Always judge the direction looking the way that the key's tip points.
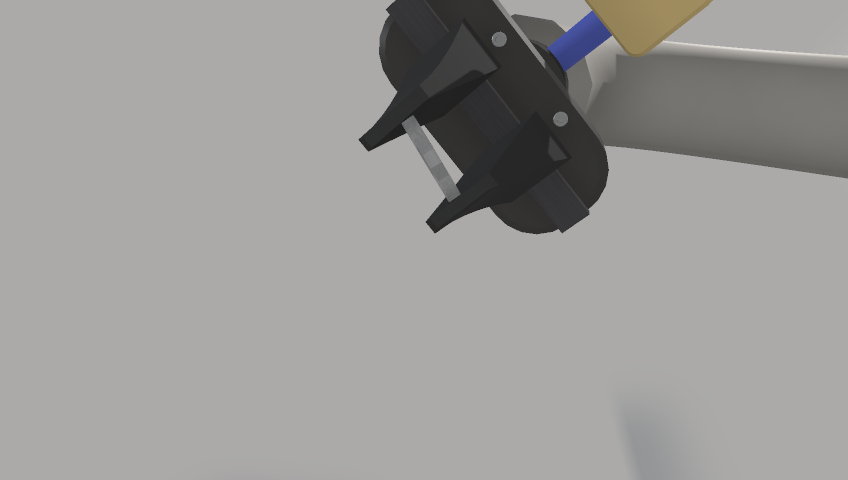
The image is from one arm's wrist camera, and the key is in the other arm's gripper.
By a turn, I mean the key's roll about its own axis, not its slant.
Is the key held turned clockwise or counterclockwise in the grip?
counterclockwise

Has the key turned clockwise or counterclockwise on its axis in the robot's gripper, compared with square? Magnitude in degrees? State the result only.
counterclockwise, 8 deg
